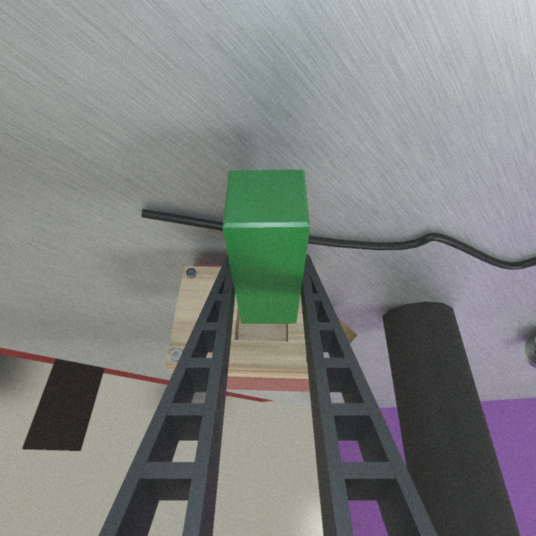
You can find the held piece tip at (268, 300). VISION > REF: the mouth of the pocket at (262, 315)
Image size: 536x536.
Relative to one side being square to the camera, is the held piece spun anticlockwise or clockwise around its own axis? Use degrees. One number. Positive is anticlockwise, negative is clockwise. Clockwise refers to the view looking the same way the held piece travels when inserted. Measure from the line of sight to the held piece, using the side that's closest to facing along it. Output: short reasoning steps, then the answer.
Across its tip, its midline runs from (244, 300) to (293, 300)
Square to the camera, that would run from (244, 301) to (293, 299)
So it's rolled about 1° clockwise
Answer: -1
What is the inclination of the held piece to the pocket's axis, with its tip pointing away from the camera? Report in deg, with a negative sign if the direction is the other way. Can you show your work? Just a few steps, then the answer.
Tip at (268, 300)
50 mm back along its center line: (267, 238)
If it were straight, that would be at (269, 245)
The difference has a component of 7.3 px further from the camera
At about 2.13 px/mm, that's 7.3 / 2.13 = 3.4 mm
Its tail end leans asin(3.4 / 50) = 4° that way, so its tip points nearer to the camera
Answer: -4
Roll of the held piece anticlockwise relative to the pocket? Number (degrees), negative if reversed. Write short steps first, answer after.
Across its tip, its midline runs from (244, 300) to (293, 300)
Matched to the pocket, that would run from (244, 299) to (293, 301)
So it's rolled about 2° anticlockwise
Answer: 2
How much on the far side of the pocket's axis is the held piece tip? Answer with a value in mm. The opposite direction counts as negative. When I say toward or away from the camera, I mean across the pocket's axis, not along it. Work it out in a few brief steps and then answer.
Tip at (268, 300), pocket at (262, 315)
Gap along the axis ≈ 17.2 mm
Pushed straight in, it lands at (268, 313)
Its miss has a component of 2.2 px further from the camera
Scale that way ≈ 1.66 px/mm
Offset = 2.2 / 1.66 = 1.3 mm
Answer: 1.3
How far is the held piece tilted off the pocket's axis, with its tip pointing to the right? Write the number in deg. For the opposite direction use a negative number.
1
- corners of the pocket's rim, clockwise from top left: (238, 291), (287, 293), (287, 341), (234, 339)
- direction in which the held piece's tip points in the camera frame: [0.01, 0.57, 0.82]
